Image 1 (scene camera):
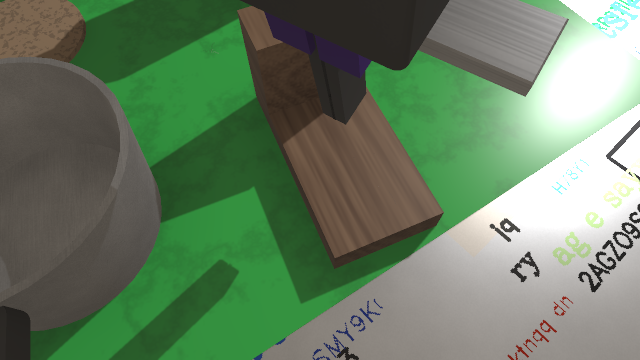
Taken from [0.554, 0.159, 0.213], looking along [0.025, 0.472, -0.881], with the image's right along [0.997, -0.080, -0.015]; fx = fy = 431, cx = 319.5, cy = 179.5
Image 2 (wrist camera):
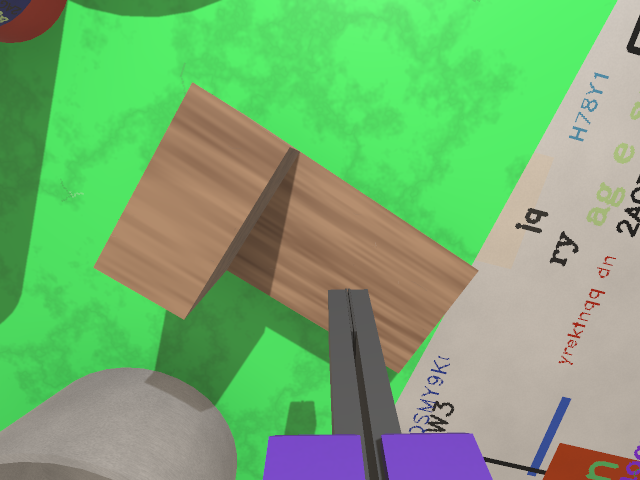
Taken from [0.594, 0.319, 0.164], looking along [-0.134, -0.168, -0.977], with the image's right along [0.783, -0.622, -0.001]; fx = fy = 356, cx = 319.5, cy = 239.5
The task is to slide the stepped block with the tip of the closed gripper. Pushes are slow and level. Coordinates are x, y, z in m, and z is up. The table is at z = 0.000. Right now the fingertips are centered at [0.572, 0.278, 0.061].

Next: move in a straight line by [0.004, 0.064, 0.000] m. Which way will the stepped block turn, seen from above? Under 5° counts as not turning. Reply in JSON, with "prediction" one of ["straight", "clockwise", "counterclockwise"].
{"prediction": "counterclockwise"}

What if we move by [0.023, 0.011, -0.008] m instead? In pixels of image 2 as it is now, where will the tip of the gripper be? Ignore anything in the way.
[381, 236]

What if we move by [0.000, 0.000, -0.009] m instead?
[345, 300]
